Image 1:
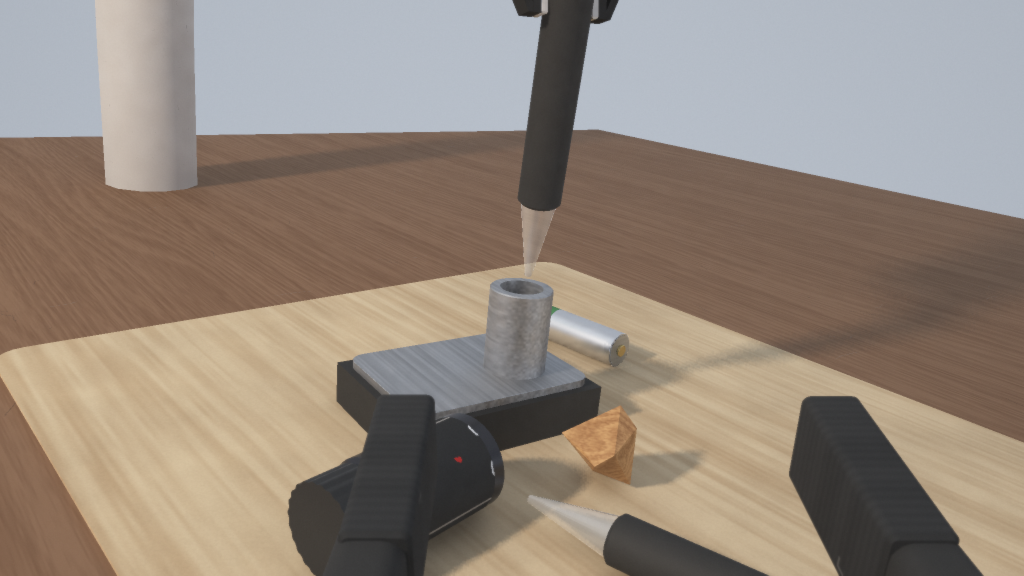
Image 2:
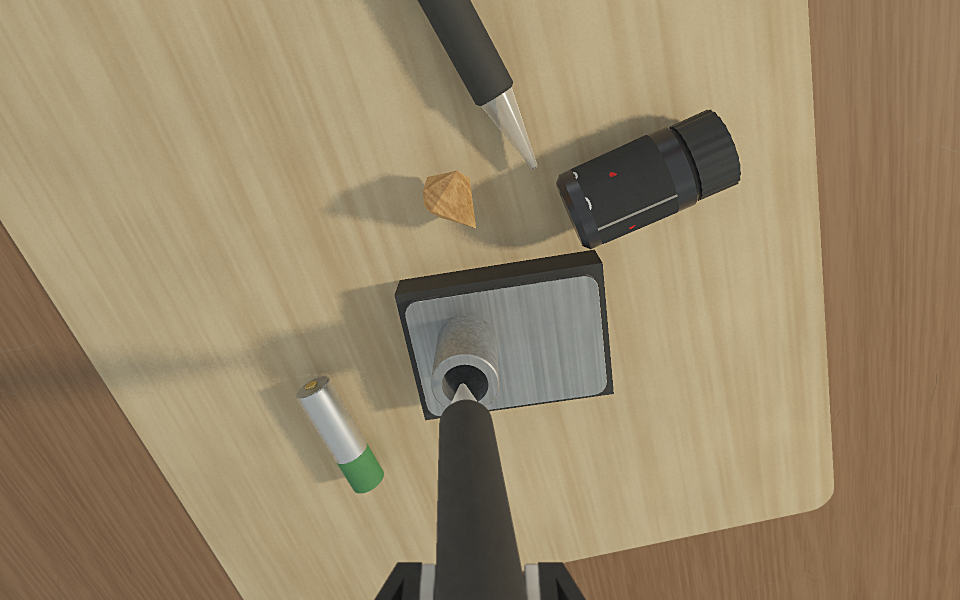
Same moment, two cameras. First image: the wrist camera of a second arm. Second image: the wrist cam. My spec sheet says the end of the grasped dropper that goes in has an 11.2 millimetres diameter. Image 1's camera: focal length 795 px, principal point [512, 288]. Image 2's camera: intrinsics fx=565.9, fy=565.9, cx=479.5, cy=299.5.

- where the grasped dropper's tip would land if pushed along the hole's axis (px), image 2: [463, 378]
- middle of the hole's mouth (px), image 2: [465, 385]
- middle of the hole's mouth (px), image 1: [521, 287]
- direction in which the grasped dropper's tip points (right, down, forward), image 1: [-0.12, 0.86, 0.50]
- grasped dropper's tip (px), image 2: [462, 387]
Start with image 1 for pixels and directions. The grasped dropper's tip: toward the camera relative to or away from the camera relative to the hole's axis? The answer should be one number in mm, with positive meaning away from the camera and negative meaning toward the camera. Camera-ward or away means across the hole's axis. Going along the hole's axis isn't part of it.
-2
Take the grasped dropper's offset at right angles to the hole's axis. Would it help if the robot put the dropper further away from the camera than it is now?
Yes
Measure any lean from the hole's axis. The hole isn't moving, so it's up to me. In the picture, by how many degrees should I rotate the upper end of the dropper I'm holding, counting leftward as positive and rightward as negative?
2°
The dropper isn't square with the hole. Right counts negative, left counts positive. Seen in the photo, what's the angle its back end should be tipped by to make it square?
2°
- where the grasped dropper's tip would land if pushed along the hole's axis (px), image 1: [526, 289]
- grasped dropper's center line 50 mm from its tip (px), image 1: [549, 128]
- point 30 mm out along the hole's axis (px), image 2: [462, 446]
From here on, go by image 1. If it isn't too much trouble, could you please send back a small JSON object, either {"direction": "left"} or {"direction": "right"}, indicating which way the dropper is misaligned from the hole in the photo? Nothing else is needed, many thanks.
{"direction": "right"}
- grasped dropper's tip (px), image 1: [528, 275]
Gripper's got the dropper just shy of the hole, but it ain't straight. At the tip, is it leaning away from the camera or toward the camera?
Away
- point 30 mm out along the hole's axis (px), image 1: [530, 198]
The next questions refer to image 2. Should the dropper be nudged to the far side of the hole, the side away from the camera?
Yes
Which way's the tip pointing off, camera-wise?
Away from the camera.
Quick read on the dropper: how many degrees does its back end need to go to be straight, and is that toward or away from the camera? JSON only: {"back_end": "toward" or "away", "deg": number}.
{"back_end": "away", "deg": 12}
